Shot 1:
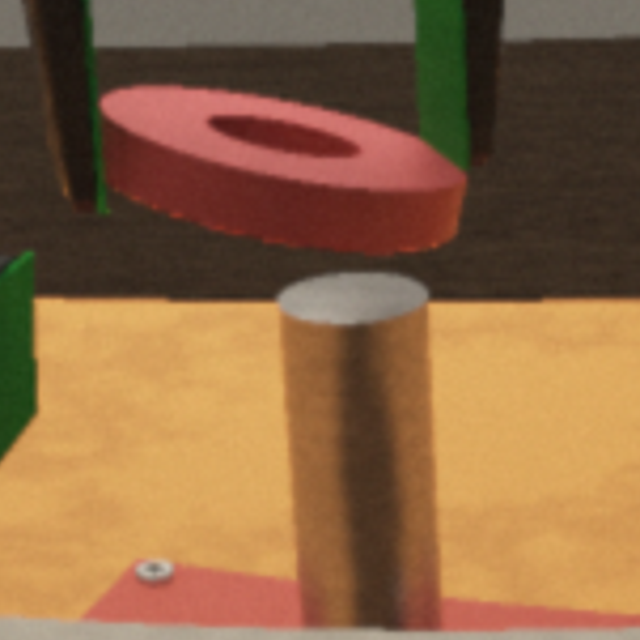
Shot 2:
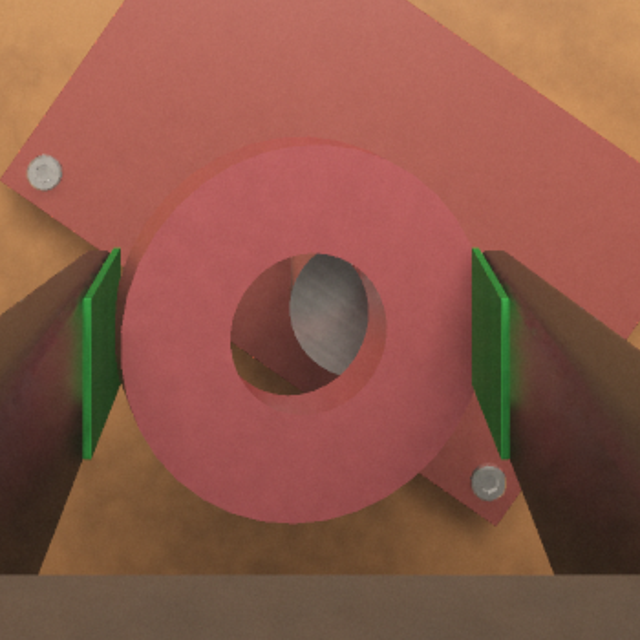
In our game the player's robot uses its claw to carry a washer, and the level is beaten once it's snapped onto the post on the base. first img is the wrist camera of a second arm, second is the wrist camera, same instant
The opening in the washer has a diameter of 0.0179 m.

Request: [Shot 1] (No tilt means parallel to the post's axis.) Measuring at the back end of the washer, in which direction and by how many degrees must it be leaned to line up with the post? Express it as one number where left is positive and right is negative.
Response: +14°

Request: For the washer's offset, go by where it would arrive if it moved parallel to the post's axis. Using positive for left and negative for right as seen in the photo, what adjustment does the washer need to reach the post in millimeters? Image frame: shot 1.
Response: -8.3 mm

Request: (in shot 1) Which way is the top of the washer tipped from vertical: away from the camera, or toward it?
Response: away
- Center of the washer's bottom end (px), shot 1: (273, 194)
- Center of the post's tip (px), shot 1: (352, 297)
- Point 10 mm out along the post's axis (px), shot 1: (348, 213)
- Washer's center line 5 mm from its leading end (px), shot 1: (281, 152)
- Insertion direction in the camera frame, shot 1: [0.04, 0.99, 0.11]
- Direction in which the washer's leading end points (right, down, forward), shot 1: [-0.20, 0.98, 0.04]
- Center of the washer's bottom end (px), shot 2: (294, 317)
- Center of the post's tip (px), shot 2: (359, 308)
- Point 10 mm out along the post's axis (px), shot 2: (363, 330)
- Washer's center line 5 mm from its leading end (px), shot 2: (305, 329)
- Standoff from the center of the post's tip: 12.6 mm
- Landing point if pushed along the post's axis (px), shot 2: (294, 291)
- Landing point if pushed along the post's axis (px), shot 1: (279, 300)

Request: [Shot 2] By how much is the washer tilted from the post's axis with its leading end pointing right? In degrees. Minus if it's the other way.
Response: -14

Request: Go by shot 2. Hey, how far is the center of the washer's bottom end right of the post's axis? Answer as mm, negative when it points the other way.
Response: -8.0
